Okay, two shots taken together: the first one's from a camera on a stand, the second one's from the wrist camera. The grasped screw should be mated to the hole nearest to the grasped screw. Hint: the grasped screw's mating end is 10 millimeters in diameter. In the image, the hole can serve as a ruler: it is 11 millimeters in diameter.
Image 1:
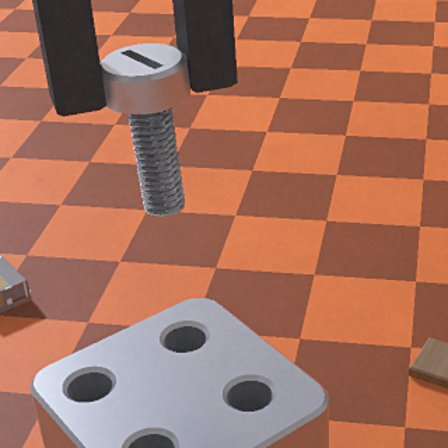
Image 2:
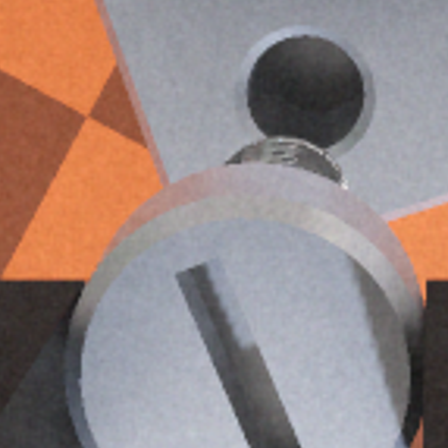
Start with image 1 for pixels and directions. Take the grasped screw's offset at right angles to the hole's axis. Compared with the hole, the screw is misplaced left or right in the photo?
Left
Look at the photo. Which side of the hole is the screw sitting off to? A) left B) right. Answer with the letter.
A
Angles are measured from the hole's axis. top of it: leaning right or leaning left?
left
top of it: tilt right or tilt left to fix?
right
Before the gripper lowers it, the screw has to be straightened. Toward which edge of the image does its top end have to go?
Right
